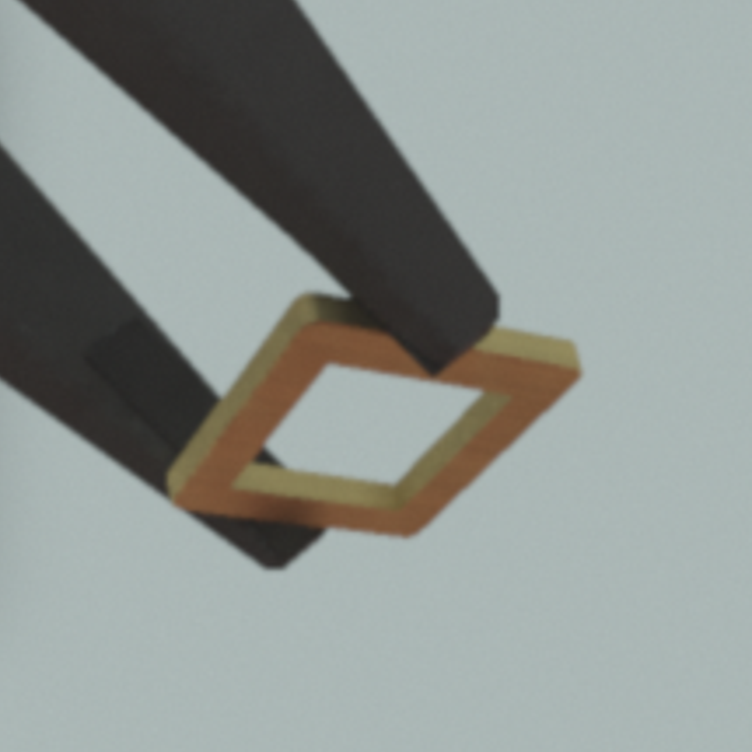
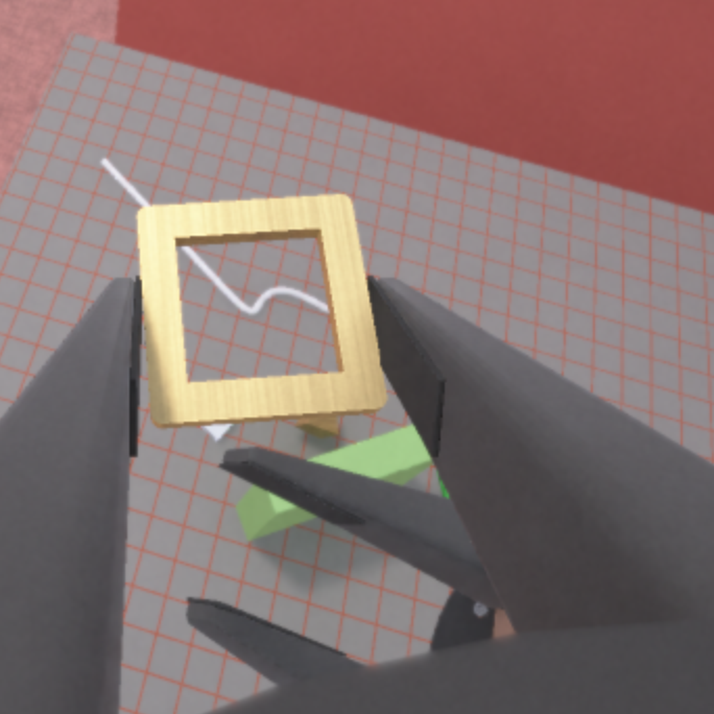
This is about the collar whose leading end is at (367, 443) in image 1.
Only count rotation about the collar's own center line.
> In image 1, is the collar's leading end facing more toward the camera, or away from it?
Toward
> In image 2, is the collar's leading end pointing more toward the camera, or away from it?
Away
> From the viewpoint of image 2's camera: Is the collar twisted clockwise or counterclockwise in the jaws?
Counterclockwise
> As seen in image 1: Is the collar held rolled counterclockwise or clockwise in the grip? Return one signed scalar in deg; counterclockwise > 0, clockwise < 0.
-4.0
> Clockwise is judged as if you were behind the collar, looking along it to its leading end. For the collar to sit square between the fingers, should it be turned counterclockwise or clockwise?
Clockwise
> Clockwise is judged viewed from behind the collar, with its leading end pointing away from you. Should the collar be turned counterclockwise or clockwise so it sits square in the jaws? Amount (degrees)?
Clockwise, 4.0 deg
